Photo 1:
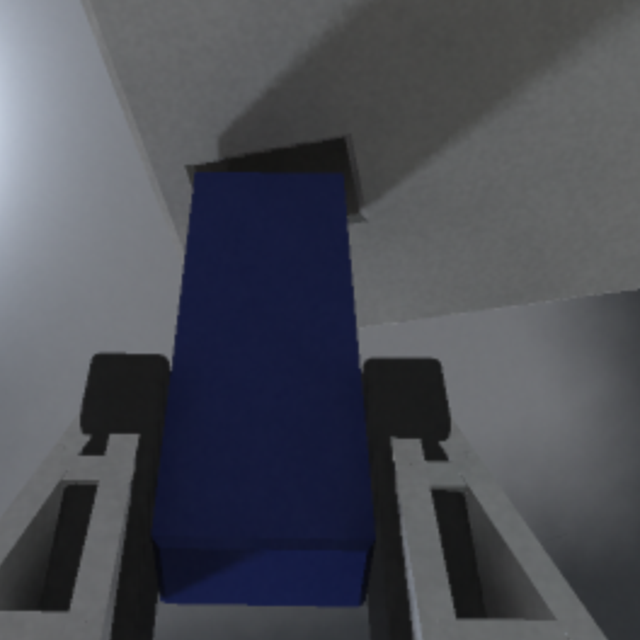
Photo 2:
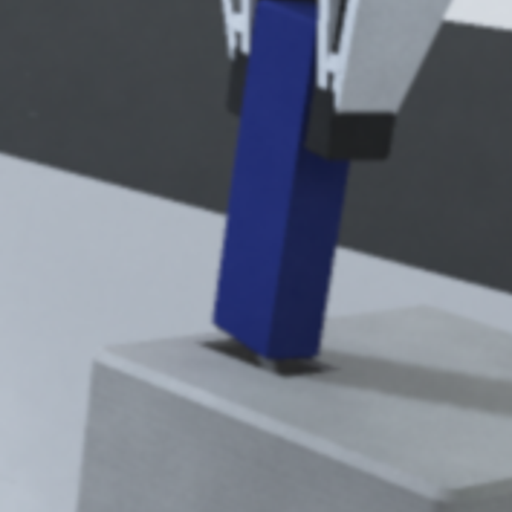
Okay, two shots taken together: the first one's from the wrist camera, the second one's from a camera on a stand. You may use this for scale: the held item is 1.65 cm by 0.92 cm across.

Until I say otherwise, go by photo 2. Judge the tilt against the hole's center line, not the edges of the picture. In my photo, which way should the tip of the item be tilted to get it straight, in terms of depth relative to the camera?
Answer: Toward the camera
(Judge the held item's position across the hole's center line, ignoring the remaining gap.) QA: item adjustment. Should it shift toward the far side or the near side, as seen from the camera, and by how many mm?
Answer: Near side, 1 mm
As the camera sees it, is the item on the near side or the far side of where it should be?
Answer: the far side
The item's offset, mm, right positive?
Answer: -1 mm
